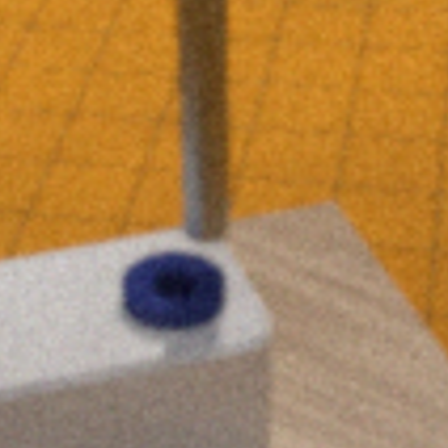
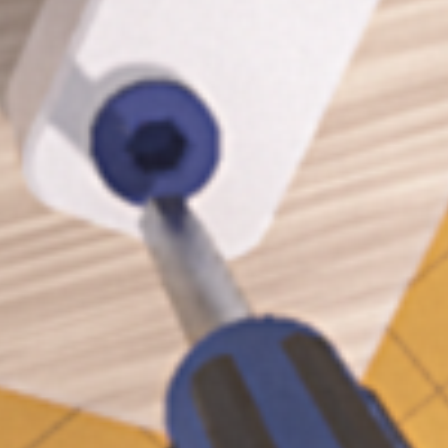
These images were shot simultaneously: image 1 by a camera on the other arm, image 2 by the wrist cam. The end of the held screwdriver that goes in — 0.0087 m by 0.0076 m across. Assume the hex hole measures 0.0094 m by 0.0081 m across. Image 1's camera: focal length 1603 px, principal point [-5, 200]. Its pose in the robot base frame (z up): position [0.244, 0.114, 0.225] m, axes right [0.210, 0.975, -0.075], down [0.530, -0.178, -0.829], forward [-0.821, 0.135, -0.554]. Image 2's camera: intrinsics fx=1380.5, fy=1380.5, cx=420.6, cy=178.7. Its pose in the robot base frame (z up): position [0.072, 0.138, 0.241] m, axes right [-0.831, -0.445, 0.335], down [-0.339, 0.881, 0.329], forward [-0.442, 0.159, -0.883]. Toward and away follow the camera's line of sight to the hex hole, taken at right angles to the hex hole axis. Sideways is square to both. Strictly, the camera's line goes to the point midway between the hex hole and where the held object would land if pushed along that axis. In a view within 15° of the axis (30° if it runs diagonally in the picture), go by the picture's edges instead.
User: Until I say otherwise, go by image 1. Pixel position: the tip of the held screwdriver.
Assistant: [207, 232]
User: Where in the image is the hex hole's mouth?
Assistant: [173, 281]
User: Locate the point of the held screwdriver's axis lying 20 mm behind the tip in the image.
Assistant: [205, 143]
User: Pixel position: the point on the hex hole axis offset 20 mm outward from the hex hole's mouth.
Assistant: [172, 192]
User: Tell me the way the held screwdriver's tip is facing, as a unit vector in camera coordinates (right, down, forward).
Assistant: [0.10, 0.81, 0.58]
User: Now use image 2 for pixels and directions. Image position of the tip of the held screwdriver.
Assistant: [166, 218]
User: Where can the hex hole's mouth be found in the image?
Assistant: [158, 148]
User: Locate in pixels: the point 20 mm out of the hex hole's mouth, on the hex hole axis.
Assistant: [183, 194]
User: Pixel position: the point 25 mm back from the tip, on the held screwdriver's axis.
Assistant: [197, 280]
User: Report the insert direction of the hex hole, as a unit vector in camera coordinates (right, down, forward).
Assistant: [-0.34, -0.33, 0.88]
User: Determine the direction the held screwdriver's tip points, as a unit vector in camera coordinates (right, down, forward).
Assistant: [-0.33, -0.30, 0.90]
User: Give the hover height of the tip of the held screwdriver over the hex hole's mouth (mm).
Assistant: 7
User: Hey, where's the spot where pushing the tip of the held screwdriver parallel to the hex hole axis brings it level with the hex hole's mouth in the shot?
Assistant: [158, 201]
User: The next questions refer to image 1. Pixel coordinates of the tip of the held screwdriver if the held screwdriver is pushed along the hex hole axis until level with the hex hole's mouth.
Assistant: [207, 263]
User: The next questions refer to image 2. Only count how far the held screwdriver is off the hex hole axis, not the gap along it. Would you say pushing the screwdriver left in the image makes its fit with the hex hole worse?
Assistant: Yes
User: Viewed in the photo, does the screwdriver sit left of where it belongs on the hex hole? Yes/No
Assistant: Yes
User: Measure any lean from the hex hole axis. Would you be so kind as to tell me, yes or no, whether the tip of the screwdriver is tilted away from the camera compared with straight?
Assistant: Yes
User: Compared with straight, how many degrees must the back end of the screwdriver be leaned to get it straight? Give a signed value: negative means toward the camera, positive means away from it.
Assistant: +2°
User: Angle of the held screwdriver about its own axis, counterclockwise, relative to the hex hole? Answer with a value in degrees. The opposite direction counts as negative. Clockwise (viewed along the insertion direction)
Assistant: -1
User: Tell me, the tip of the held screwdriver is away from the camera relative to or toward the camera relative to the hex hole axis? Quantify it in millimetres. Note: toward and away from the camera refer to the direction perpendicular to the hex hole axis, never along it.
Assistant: 8 mm away
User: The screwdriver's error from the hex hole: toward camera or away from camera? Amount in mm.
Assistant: Away from camera, 8 mm.
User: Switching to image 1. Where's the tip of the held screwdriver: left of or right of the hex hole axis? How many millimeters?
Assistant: 6 mm right
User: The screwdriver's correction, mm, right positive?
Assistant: -6 mm
